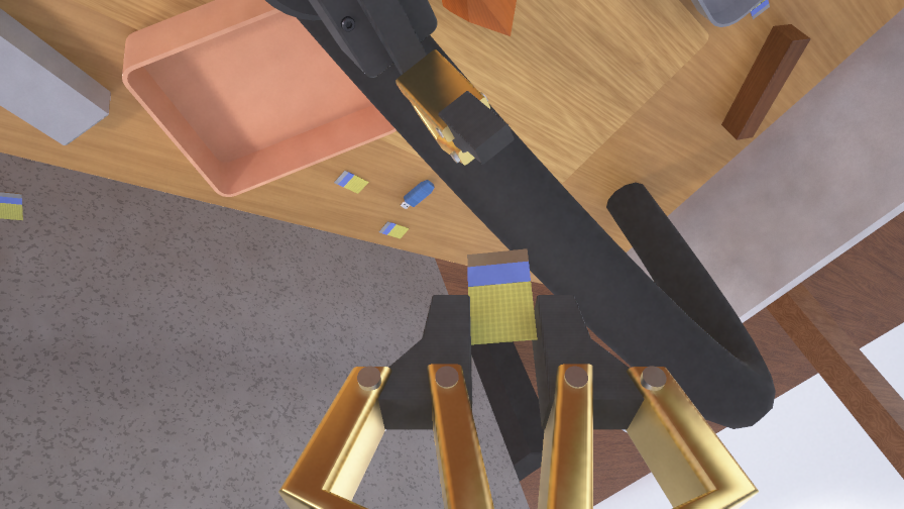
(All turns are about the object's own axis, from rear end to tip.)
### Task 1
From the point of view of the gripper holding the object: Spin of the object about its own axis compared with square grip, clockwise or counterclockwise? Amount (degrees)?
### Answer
9° counterclockwise

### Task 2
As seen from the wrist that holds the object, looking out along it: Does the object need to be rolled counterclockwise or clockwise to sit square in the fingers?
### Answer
Clockwise

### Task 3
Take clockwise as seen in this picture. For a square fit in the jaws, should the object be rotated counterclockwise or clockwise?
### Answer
Clockwise

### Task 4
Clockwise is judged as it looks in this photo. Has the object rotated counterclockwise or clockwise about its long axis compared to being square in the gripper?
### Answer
Counterclockwise
